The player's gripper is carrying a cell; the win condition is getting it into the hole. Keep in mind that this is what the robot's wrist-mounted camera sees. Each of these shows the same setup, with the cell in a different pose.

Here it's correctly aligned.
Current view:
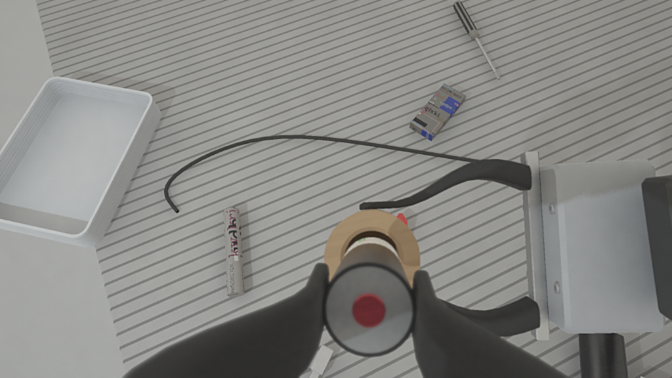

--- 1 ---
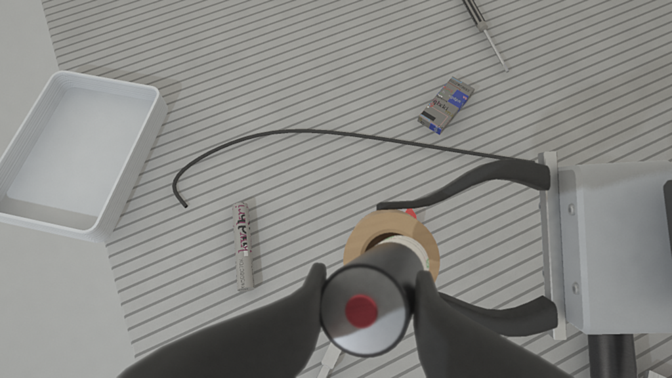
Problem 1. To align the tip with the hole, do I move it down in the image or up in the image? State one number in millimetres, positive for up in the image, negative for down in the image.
-2.1
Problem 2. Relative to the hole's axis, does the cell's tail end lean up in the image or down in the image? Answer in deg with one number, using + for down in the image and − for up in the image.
0
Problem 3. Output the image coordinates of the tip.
x=400, y=263
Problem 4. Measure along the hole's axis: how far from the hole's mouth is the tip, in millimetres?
Unclear when looking along the axis: probably 15 to 35 mm. A look from the side would settle it.

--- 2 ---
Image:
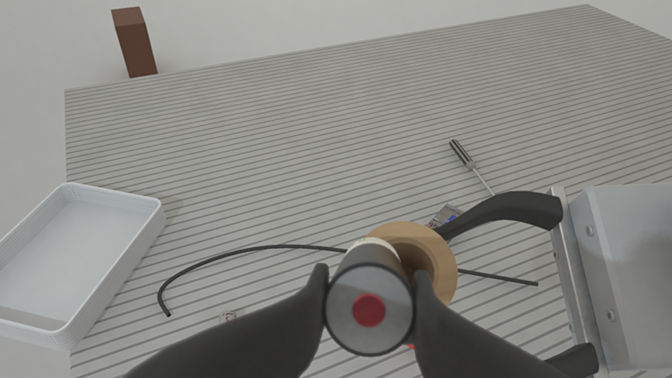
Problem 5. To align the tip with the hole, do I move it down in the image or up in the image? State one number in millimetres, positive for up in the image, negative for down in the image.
-1.0
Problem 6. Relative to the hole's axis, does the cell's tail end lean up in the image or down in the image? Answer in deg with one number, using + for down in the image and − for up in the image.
+22
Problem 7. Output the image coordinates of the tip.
x=371, y=265
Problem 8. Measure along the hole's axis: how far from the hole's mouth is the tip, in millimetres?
Unclear when looking along the axis: probably 0 to 17 mm. A look from the side would settle it.

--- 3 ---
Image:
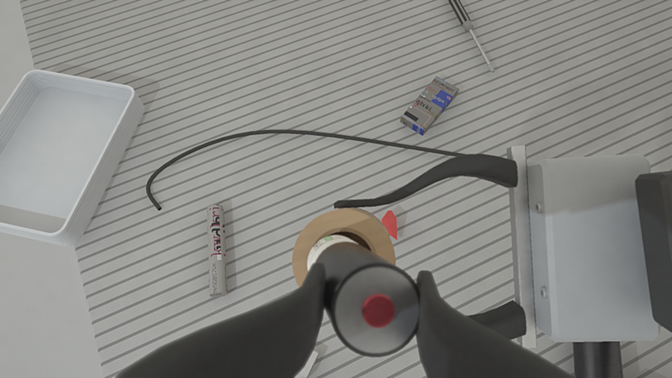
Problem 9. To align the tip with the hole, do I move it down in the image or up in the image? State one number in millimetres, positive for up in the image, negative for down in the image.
-0.3
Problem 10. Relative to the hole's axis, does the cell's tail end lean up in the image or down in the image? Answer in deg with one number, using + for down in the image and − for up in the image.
0
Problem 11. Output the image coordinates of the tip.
x=335, y=263
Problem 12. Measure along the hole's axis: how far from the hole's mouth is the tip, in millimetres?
Unclear when looking along the axis: probably 0 to 19 mm. A look from the side would settle it.

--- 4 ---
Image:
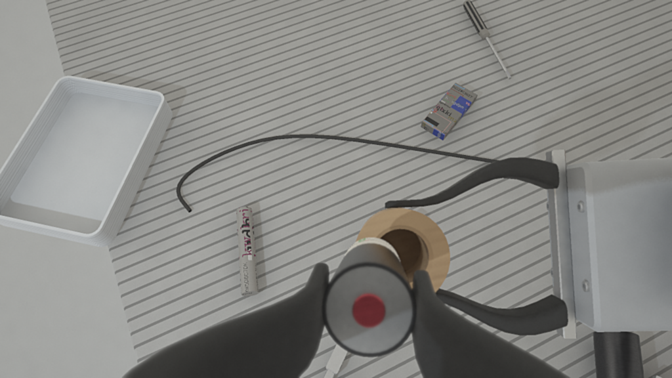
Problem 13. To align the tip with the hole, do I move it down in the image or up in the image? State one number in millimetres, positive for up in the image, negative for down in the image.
+0.7
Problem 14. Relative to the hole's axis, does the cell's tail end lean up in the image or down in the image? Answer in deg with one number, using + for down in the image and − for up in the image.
0
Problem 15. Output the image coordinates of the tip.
x=371, y=265
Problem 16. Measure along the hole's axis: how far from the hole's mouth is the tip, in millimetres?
Unclear when looking along the axis: probably 14 to 35 mm. A look from the side would settle it.

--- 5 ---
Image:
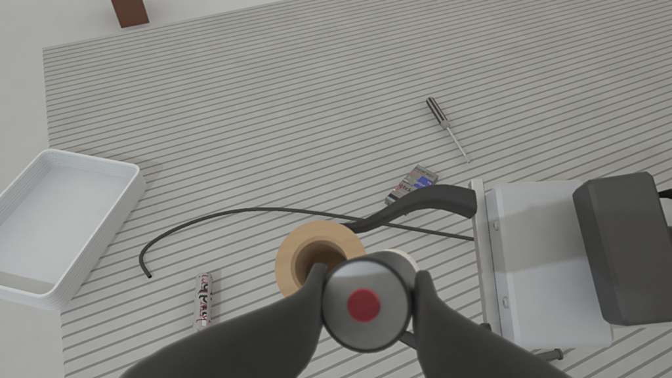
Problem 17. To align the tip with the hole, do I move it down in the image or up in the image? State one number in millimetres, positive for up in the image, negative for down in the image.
+6.8
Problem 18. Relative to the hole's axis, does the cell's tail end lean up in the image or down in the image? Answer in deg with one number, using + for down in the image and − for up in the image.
+10
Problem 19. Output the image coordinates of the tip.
x=391, y=277
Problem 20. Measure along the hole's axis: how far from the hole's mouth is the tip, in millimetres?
Unclear when looking along the axis: probably 16 to 37 mm. A look from the side would settle it.
